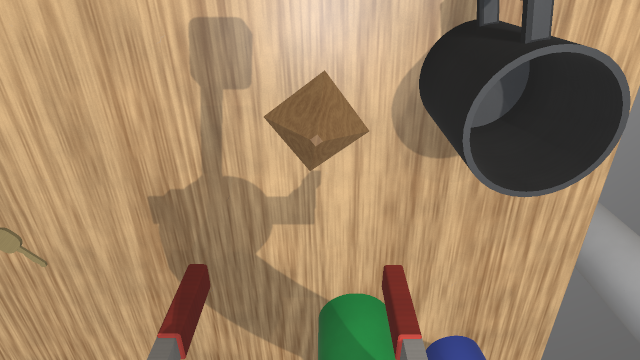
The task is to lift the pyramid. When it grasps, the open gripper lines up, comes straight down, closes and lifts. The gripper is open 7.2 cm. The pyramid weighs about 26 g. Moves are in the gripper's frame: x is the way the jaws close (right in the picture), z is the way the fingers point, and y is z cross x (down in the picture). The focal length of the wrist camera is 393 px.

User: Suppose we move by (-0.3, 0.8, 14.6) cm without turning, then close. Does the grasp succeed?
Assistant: No.

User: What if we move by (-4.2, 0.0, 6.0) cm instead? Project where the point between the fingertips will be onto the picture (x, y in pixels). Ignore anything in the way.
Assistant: (225, 200)

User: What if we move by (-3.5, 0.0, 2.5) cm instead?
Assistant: (224, 239)
